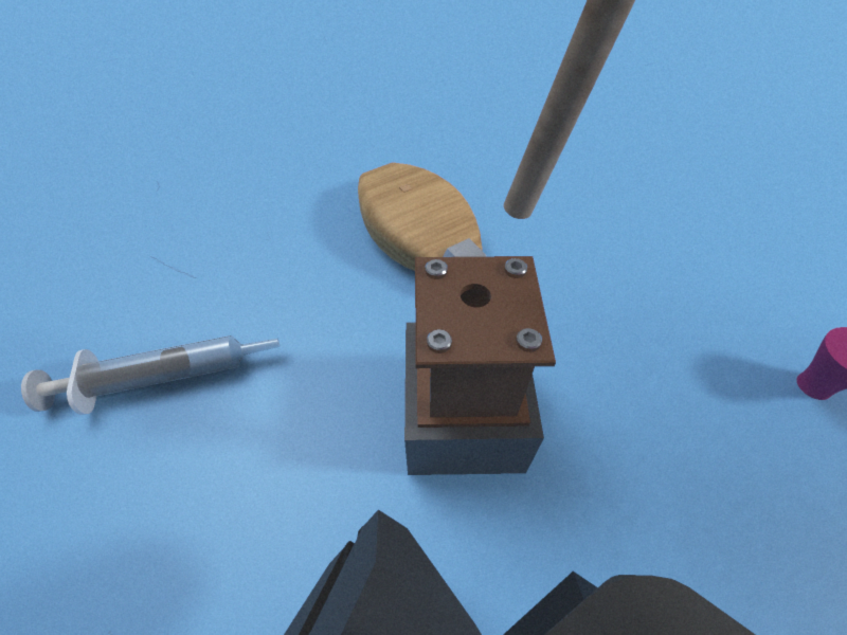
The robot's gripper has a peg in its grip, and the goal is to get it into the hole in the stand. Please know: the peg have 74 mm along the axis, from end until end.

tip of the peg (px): [516, 210]
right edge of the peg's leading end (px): [528, 213]
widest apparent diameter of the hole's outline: 31 px
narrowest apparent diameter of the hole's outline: 24 px
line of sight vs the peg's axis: 51.1°
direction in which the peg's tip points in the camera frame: [-0.17, 0.55, 0.82]
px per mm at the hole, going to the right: 4.0
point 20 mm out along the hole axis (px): [483, 235]
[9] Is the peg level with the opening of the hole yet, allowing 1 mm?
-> no
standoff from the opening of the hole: 24.3 mm
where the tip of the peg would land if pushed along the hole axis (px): [501, 285]
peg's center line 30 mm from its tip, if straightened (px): [546, 62]
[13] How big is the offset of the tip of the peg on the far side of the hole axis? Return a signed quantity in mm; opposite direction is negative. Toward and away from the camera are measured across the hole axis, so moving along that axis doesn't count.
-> 4.5
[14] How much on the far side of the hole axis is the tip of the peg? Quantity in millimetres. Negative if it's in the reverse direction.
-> 4.5
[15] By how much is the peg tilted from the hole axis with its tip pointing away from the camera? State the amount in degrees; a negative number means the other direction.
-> 1.0
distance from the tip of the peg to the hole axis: 7.6 mm
